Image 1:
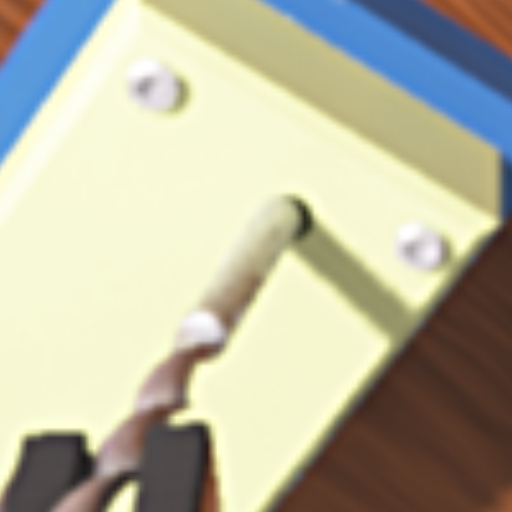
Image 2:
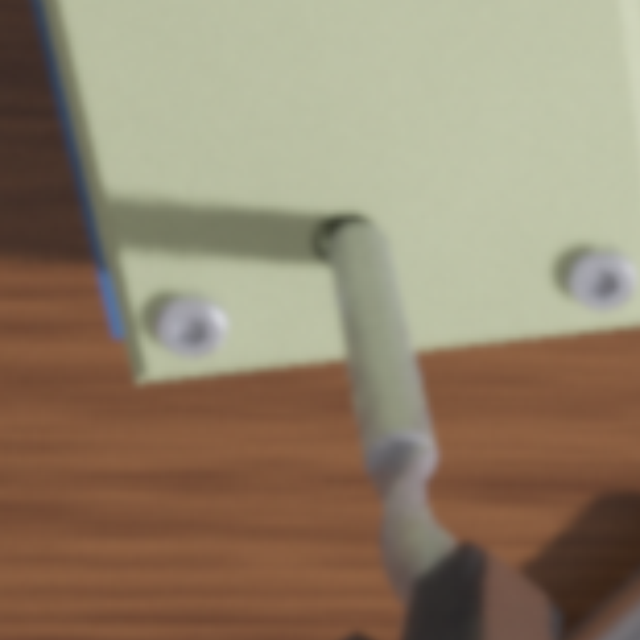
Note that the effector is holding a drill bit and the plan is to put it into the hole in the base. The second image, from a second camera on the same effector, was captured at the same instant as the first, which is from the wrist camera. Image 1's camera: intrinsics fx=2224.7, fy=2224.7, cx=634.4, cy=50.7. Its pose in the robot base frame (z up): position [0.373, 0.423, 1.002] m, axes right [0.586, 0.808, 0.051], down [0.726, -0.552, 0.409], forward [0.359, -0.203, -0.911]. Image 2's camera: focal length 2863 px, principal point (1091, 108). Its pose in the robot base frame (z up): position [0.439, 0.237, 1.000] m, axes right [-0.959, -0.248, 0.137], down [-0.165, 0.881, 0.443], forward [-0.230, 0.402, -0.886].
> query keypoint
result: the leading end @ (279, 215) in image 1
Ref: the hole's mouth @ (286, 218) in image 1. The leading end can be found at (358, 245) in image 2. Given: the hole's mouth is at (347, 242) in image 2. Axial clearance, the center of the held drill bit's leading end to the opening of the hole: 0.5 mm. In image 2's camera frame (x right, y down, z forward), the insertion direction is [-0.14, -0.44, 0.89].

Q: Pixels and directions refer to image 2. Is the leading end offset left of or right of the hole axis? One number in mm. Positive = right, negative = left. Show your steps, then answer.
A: Leading end at (358, 245), hole at (347, 242)
Gap along the axis ≈ 0.5 mm
Pushed straight in, it lands at (358, 242)
Its miss has a component of 11.2 px right
Scale that way ≈ 14.09 px/mm
Offset = 11.2 / 14.09 = 0.8 mm
So: 0.8

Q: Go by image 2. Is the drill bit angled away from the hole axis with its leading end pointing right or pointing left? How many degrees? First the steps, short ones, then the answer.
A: Leading end at (358, 245)
30 mm back along its center line: (402, 471)
If it were straight, that would be at (315, 474)
The difference has a component of 85.0 px right
At about 16.06 px/mm, that's 85.0 / 16.06 = 5.3 mm
Its tail end leans asin(5.3 / 30) = 10° that way, so its leading end points left
So: 10 deg left
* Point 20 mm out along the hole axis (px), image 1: (266, 326)
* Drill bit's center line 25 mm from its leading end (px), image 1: (213, 320)
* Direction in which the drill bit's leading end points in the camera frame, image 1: [0.08, -0.29, 0.95]
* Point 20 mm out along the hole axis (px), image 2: (319, 387)
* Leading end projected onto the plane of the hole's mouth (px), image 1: (280, 213)

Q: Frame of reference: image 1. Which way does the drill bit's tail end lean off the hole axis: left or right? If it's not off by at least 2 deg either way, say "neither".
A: Left

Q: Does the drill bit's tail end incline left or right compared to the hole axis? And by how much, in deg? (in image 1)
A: 9 deg left
